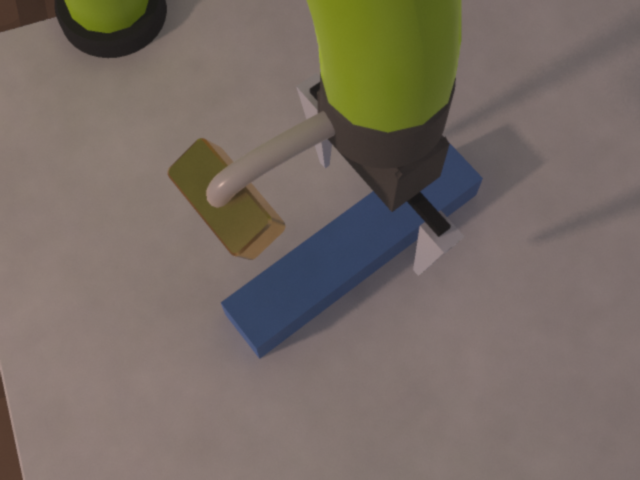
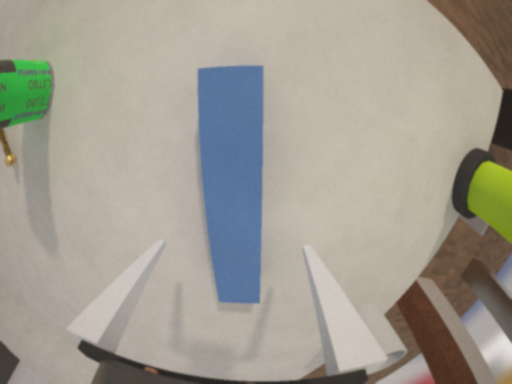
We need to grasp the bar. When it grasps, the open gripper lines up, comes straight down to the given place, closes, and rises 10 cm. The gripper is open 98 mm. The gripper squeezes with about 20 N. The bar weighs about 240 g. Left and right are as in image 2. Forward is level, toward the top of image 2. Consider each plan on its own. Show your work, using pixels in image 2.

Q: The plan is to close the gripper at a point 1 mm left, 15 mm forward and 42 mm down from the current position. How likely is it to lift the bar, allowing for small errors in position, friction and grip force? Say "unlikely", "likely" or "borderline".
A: Open fingertips: (179, 199) and (294, 201)
Their height above the table: 10 mm
Way in: clear.
The fingers overlap it by 20 mm from their tips.
Width at the pads: 41 mm
Once gripped, the pads press on it head-on.
Weight: about 240 g
Center of mass: (235, 206), 2 mm horizontally from the middle of where it's gripped
The pads can hold that.
Answer: likely

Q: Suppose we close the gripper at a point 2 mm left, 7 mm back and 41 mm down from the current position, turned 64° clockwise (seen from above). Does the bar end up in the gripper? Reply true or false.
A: Open fingertips: (206, 176) and (259, 263)
Their height above the table: 11 mm
Way in: a finger hits the bar at (260, 276).
Answer: false

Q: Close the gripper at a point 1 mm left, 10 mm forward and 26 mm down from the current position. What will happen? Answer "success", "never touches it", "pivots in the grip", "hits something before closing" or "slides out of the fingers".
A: Open fingertips: (174, 214) and (296, 216)
Their height above the table: 26 mm
Way in: clear.
The fingers overlap it by 4 mm from their tips.
Width at the pads: 41 mm
Once gripped, the pads press on it head-on.
Weight: about 240 g
Center of mass: (235, 206), 3 mm horizontally from the middle of where it's gripped
The pads can hold that.
Answer: success
